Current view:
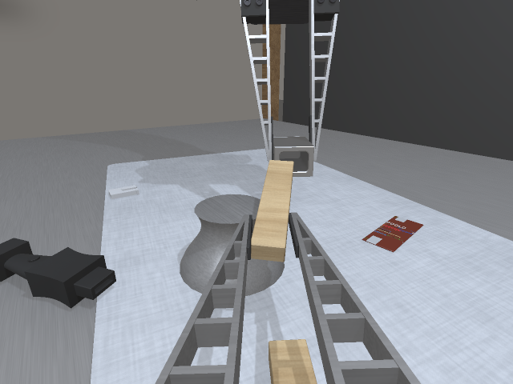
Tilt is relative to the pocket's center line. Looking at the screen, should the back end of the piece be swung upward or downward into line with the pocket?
upward

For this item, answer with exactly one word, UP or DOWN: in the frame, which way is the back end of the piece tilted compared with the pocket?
DOWN

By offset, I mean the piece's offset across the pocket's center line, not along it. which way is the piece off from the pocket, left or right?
left

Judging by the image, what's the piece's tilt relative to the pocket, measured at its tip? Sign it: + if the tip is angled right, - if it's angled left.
8°

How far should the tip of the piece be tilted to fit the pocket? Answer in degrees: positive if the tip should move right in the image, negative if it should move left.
-8°

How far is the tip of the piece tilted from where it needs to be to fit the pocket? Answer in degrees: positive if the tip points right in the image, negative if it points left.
+8°
